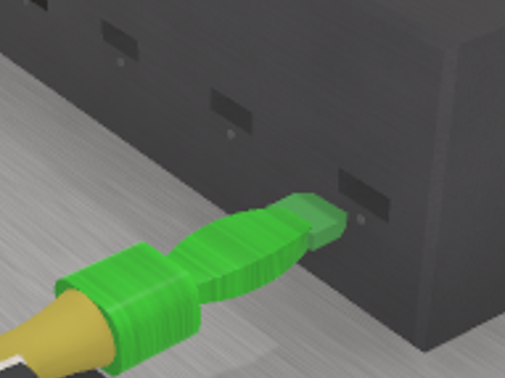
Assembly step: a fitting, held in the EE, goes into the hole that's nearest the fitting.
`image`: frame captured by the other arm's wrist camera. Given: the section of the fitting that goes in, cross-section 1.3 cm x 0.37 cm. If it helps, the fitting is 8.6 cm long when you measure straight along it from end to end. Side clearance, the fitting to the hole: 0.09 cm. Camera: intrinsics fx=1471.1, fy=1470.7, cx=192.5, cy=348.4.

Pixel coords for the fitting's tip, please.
(329, 208)
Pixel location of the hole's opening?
(363, 194)
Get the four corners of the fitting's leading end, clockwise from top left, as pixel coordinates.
(312, 192), (347, 213), (346, 225), (311, 204)
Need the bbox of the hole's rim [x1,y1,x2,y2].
[337, 167, 390, 223]
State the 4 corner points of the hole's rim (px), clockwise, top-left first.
(339, 167), (390, 199), (388, 223), (337, 190)
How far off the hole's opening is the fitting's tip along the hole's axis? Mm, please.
7 mm
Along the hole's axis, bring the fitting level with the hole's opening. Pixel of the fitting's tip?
(355, 197)
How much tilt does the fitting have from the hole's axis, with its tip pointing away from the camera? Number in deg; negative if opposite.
2
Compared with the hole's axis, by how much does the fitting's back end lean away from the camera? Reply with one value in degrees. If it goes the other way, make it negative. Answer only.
-2
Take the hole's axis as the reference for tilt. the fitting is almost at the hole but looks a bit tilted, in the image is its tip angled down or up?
its tip is angled up.
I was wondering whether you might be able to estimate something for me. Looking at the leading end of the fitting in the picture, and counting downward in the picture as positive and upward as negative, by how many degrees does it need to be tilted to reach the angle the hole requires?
+2°
